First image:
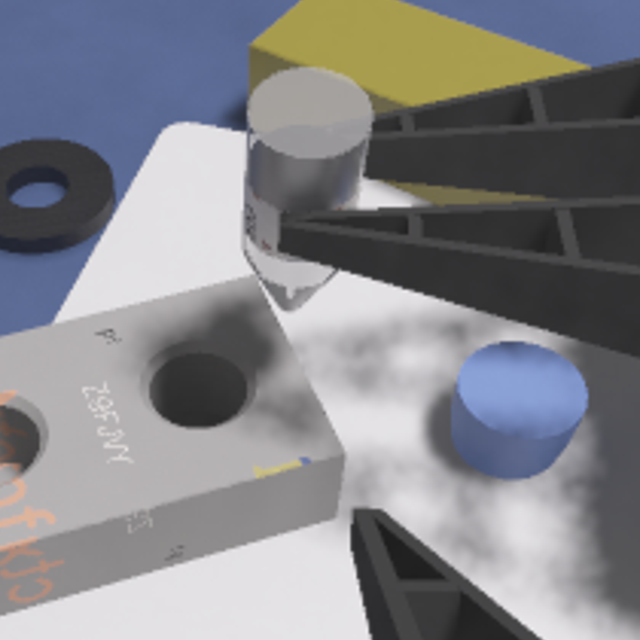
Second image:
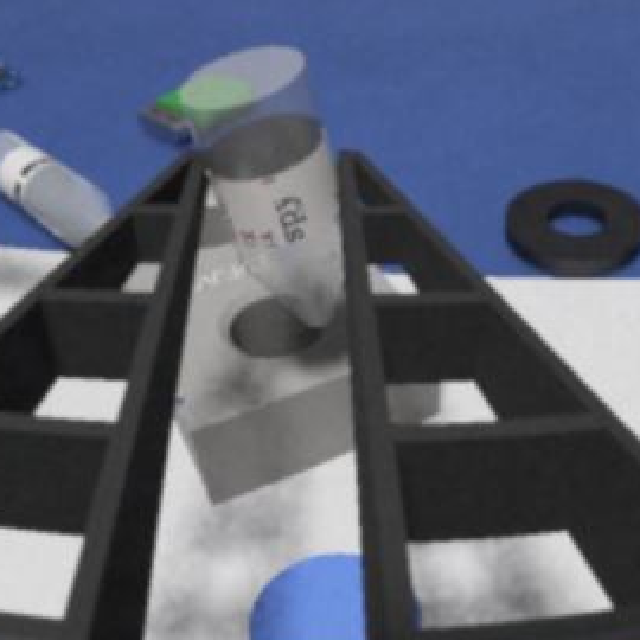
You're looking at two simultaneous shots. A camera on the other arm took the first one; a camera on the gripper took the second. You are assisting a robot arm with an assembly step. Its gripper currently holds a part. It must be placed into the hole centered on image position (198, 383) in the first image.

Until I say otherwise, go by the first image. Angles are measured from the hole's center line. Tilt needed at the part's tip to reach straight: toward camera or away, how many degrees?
Toward, 8°
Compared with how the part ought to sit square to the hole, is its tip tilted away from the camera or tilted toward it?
Away from the camera
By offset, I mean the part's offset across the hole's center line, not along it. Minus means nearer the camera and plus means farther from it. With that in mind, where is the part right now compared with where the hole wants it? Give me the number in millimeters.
+9.9 mm
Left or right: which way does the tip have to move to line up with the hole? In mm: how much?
left, 19.2 mm
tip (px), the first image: (289, 302)
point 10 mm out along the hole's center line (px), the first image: (197, 352)
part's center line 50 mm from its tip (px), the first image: (309, 122)
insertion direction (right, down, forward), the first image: [0.02, 0.58, 0.81]
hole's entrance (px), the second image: (275, 319)
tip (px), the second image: (319, 317)
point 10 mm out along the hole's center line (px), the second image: (269, 284)
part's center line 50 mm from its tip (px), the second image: (245, 88)
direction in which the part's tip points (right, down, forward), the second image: [0.25, 0.85, 0.46]
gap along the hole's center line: 15.1 mm
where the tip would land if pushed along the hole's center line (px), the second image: (326, 373)
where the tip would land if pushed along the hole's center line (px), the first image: (286, 351)
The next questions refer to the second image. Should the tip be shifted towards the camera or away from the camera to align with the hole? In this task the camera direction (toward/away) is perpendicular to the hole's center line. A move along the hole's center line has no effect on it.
away
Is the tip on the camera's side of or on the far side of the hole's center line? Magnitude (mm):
camera's side, 19.6 mm
